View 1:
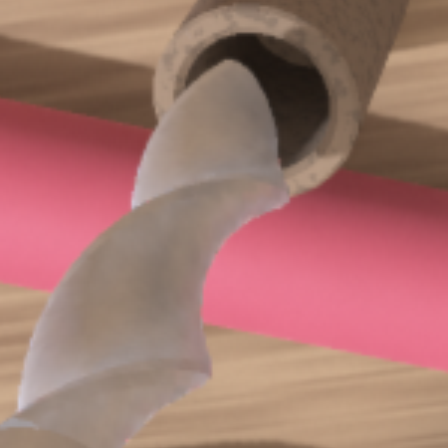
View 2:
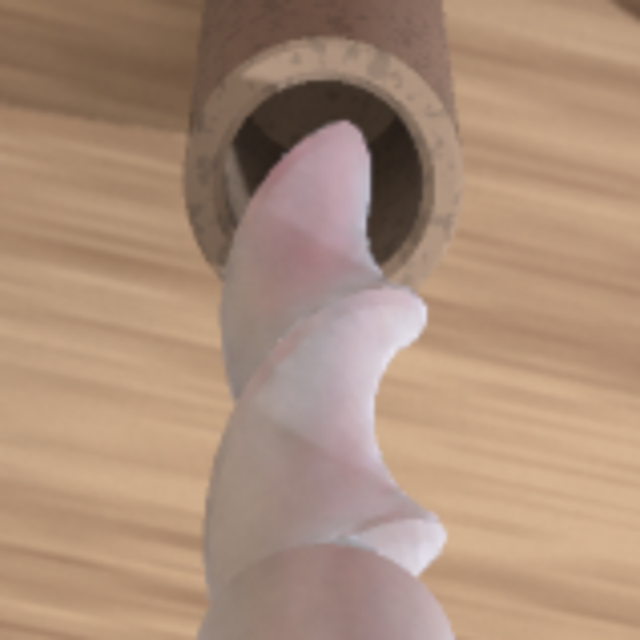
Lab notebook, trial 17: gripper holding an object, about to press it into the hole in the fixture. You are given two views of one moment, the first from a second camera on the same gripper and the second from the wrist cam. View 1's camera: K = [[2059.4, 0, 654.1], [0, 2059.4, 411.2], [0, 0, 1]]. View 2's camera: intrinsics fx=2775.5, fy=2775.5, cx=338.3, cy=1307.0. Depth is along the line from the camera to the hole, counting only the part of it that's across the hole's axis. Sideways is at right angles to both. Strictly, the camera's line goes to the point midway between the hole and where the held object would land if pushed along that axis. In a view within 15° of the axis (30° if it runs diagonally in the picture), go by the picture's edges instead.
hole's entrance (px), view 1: (255, 105)
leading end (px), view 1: (243, 126)
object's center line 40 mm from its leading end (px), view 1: (119, 360)
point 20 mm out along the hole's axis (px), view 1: (203, 203)
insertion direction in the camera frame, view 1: [0.02, -0.49, 0.87]
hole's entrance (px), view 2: (323, 188)
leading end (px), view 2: (323, 217)
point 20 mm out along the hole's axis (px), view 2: (324, 306)
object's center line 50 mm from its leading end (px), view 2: (324, 584)
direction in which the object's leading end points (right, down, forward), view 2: [-0.01, -0.64, 0.77]
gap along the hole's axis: 4.9 mm
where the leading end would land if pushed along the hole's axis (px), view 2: (323, 190)
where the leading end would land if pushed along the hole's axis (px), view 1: (255, 104)
